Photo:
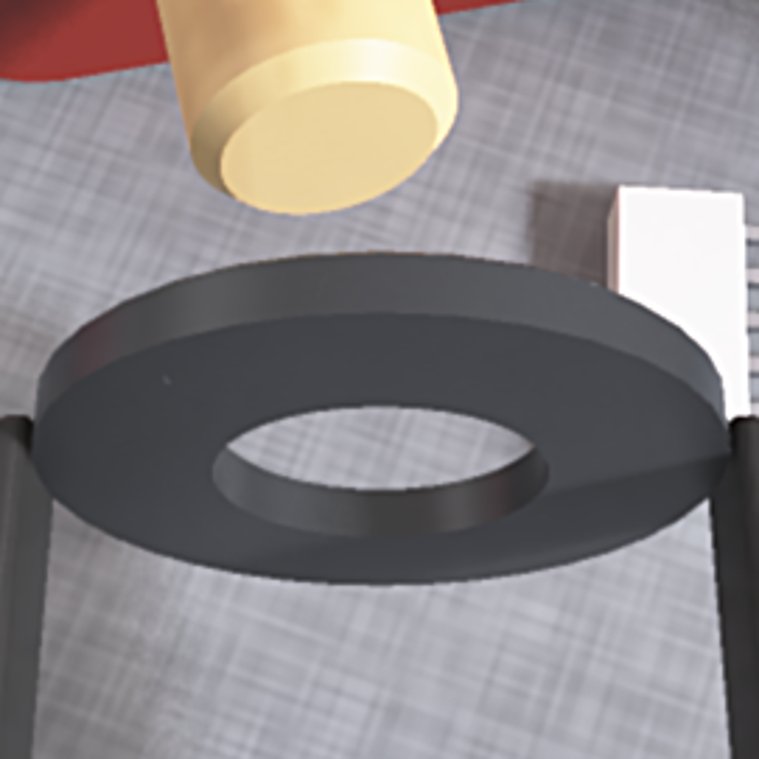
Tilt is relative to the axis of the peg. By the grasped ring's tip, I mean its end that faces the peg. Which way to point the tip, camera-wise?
Toward the camera.
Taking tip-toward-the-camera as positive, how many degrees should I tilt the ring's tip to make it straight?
3 degrees
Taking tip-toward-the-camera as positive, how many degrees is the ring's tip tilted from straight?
-3 degrees
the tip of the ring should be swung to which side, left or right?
left
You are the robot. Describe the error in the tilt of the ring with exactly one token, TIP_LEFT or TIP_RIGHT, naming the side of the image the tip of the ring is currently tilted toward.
TIP_RIGHT
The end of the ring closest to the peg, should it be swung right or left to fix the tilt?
It should be swung left.
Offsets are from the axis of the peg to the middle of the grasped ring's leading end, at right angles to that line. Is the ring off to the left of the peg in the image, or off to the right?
It's off to the left.
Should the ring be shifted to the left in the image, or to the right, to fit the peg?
It should be shifted to the right.
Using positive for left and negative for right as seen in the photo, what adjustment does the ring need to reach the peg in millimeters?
-1.3 mm
